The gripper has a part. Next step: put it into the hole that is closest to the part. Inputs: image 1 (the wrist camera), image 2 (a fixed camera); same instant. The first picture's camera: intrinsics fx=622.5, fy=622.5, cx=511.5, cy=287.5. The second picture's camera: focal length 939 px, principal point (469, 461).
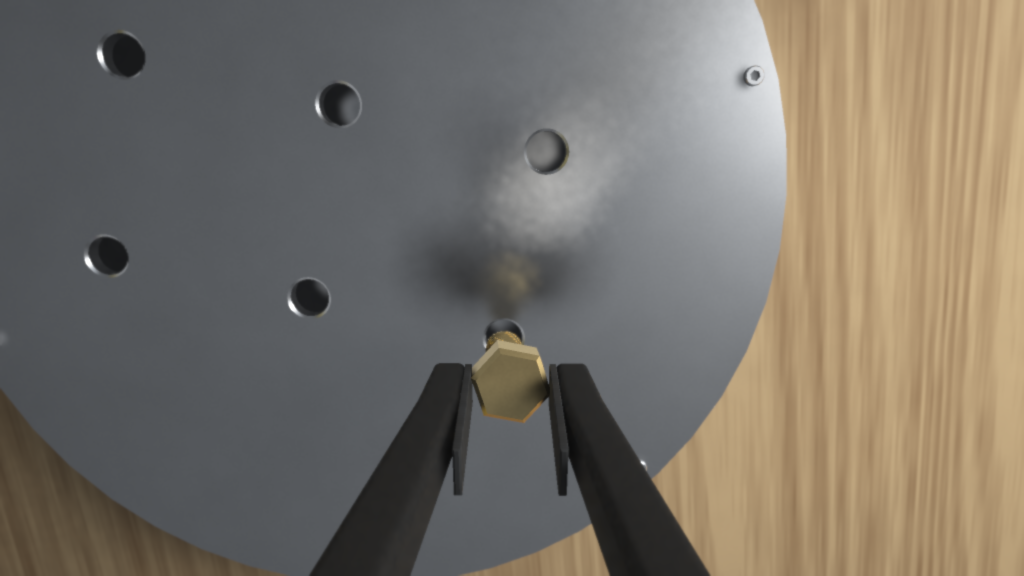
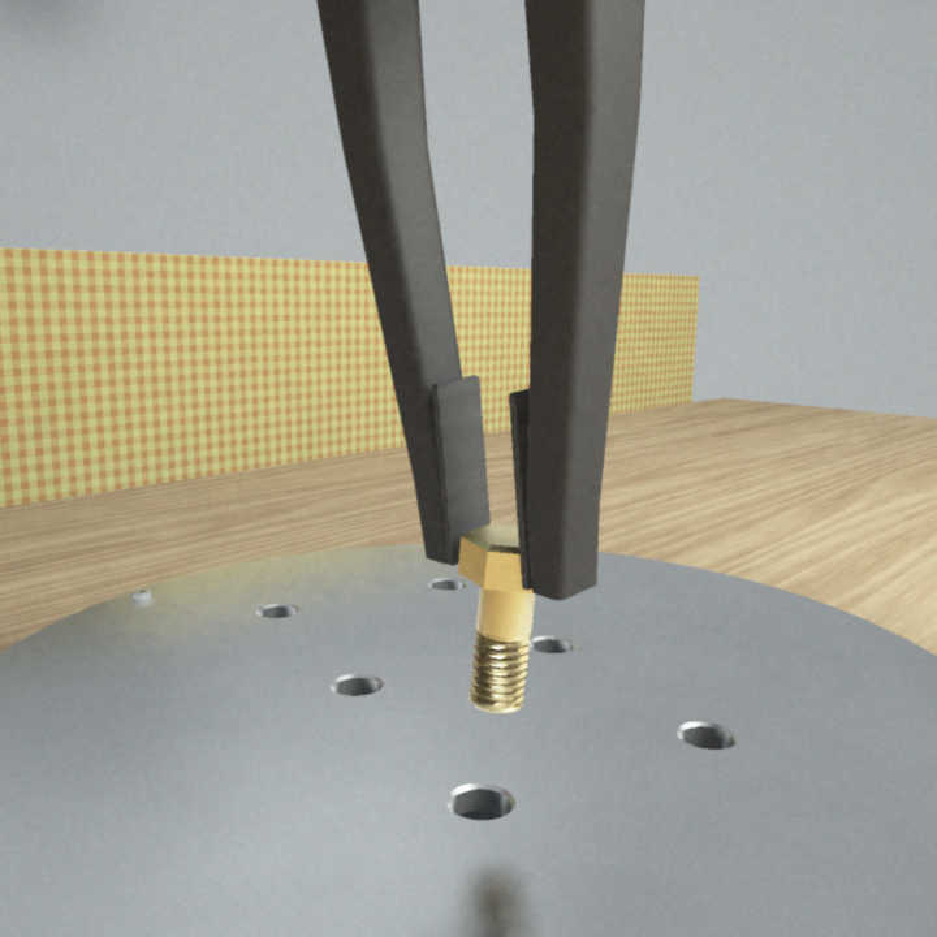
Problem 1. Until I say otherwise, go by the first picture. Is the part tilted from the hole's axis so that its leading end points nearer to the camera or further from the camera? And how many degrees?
Further, 3°
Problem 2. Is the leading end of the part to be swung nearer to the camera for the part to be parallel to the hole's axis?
Yes
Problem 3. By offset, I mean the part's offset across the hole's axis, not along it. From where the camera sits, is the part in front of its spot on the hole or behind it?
in front
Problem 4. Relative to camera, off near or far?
Near
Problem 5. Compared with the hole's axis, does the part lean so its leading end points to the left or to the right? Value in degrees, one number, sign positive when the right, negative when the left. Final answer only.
-3
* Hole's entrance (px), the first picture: (503, 338)
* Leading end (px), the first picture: (503, 348)
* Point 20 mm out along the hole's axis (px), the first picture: (503, 358)
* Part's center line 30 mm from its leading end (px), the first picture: (510, 378)
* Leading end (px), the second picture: (495, 701)
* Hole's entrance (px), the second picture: (480, 801)
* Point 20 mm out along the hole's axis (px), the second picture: (482, 715)
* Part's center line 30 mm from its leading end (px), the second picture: (510, 568)
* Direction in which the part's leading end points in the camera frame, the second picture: [-0.10, 0.98, 0.18]
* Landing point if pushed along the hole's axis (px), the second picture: (493, 795)
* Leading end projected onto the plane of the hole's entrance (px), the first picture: (503, 328)
